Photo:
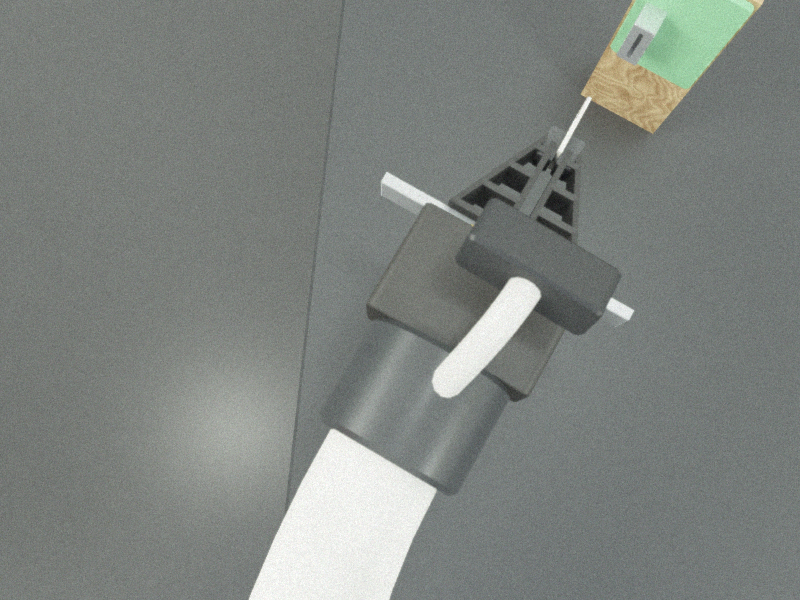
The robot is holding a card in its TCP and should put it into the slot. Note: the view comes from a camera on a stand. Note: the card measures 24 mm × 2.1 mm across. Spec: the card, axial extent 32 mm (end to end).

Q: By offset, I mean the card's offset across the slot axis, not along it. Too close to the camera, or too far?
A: Too close.
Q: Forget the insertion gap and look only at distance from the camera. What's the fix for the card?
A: Move it away from the camera.
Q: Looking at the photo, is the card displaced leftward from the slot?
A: Yes
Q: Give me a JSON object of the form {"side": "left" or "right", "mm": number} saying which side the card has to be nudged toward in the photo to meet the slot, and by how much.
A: {"side": "right", "mm": 6.9}
